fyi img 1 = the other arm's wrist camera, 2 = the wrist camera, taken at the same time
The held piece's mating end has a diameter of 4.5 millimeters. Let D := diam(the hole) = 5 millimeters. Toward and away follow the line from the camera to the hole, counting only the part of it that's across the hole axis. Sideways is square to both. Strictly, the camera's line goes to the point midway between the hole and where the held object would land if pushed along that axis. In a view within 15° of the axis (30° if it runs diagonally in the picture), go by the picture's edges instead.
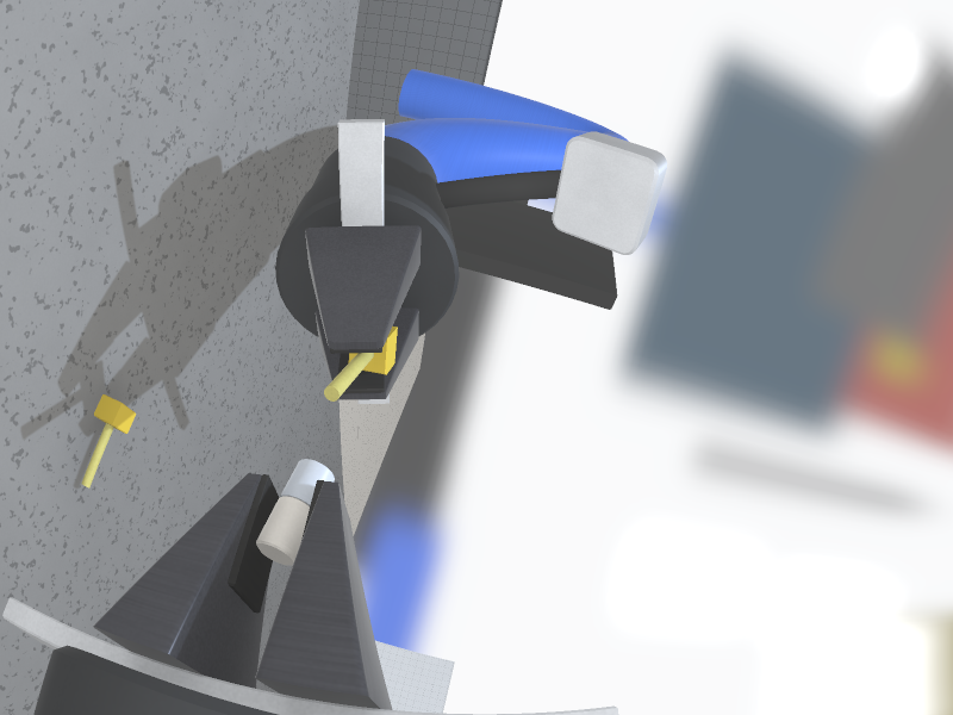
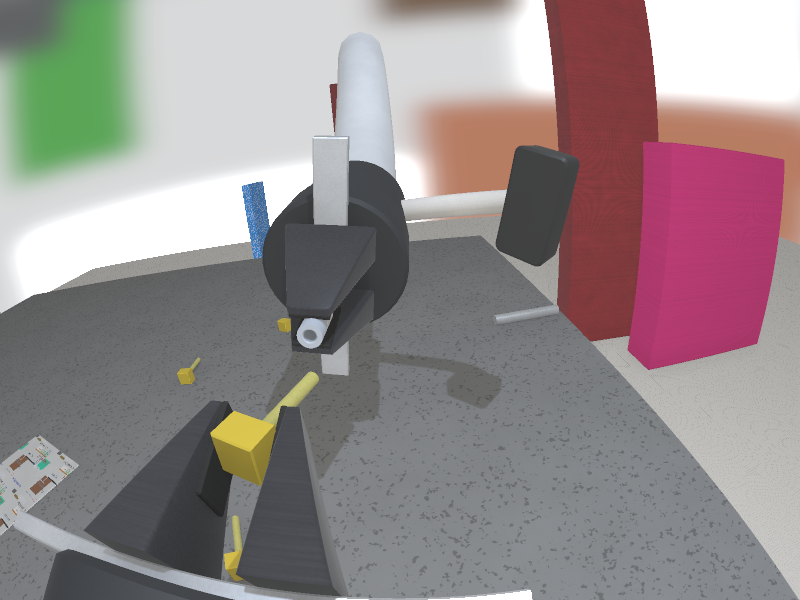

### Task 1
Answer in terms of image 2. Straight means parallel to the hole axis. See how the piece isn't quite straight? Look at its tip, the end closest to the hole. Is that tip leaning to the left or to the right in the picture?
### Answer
Right
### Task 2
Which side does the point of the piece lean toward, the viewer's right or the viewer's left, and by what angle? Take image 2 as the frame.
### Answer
The viewer's right, 15°
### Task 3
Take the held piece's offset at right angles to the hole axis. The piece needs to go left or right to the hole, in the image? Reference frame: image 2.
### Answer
Left
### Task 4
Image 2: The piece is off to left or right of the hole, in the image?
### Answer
Right
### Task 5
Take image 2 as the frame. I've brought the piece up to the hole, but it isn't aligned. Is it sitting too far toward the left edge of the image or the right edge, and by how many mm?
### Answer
The right edge, 6.8 mm
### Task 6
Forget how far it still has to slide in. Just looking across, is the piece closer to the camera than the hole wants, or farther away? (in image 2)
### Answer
farther away
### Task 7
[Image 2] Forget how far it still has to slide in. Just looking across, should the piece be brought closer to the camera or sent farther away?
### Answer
closer
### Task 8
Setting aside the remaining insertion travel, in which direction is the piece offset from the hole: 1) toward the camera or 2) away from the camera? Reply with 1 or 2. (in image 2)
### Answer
2
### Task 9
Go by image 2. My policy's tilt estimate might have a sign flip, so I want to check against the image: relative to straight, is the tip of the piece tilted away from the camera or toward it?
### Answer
The tip is tilted toward the camera.
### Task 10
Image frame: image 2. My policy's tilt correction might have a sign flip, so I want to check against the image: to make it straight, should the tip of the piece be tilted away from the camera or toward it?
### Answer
The tip should be tilted away from the camera.
